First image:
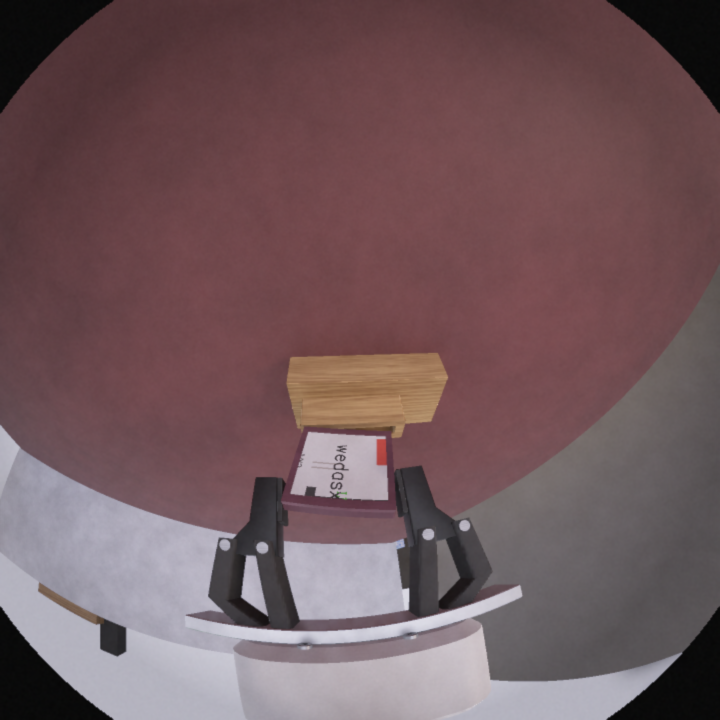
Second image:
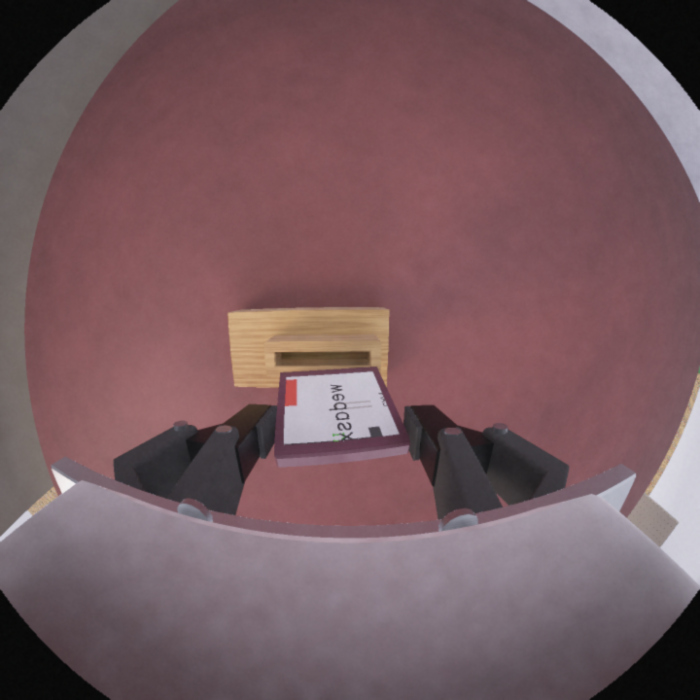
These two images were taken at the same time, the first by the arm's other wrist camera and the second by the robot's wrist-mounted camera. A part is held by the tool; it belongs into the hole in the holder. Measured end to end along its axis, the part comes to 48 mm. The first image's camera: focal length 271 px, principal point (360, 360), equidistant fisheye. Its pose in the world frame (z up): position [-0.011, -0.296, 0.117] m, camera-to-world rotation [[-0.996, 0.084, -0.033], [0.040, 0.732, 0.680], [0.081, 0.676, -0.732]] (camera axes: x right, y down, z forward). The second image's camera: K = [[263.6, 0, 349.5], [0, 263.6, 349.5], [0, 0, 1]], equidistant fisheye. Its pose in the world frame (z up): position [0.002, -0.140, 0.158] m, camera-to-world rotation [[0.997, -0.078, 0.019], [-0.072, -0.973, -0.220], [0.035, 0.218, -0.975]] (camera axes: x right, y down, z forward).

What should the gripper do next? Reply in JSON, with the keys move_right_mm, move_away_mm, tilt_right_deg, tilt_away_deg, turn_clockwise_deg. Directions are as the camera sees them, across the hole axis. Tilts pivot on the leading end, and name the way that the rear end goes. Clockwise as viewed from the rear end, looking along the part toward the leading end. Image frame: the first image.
{"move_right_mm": 3.0, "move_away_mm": 6.2, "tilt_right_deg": 7, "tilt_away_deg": 17, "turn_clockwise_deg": 0}
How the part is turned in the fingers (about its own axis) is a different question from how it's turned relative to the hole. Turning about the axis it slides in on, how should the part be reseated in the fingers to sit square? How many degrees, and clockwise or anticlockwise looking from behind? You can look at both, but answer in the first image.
1.8 degrees anticlockwise
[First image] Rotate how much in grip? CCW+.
+1.8°
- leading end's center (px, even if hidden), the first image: (347, 432)
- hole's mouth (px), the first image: (353, 432)
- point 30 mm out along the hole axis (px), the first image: (357, 483)
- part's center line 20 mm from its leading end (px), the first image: (343, 461)
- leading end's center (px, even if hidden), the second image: (329, 374)
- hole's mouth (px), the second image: (322, 359)
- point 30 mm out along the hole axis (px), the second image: (316, 380)
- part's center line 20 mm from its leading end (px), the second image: (334, 401)
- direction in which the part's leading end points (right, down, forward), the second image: [-0.17, -0.48, 0.86]
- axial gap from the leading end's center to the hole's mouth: 4 mm
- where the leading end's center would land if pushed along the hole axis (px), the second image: (329, 371)
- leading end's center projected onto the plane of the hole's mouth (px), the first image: (347, 426)
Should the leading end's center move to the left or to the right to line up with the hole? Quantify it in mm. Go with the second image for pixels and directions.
4 mm left
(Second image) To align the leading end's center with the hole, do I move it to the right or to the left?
left
